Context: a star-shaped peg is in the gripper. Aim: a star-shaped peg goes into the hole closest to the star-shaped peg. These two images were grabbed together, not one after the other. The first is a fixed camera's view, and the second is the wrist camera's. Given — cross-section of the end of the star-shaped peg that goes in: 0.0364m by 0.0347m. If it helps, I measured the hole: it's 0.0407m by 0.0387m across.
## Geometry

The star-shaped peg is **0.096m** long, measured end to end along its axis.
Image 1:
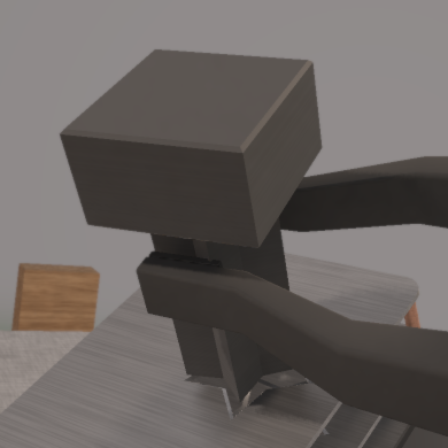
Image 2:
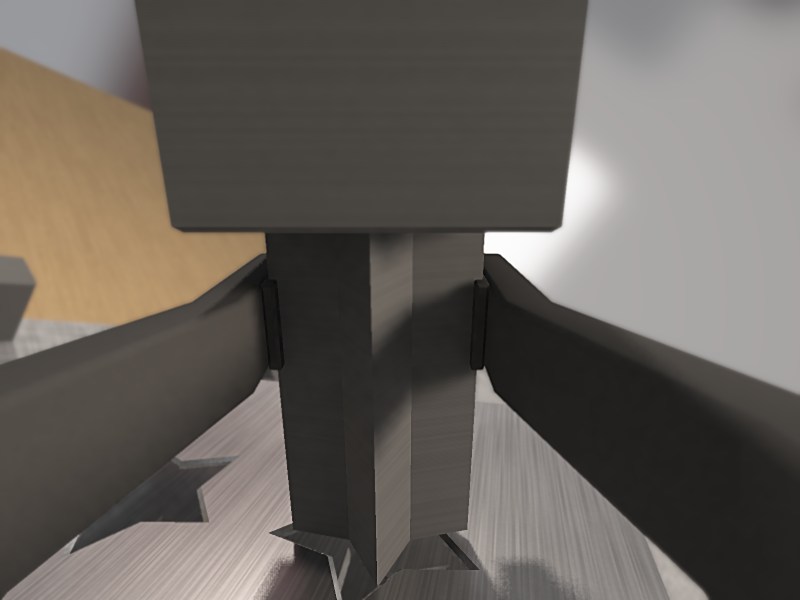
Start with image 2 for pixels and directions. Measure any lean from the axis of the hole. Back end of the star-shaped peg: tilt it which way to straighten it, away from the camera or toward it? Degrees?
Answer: Away from the camera, 7.2°
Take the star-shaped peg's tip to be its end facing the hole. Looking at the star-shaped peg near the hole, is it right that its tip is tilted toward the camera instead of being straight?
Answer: No
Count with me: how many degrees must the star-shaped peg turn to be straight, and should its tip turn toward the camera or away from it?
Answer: 7.2 degrees, toward the camera.
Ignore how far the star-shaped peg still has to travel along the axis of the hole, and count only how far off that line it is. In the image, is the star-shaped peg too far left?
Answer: No
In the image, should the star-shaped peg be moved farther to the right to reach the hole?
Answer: No
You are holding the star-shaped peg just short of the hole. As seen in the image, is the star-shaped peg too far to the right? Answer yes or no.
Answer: Yes
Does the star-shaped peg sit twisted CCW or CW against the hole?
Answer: It sits twisted 13.0° CCW.
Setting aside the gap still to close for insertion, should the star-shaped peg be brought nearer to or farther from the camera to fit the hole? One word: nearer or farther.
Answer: nearer
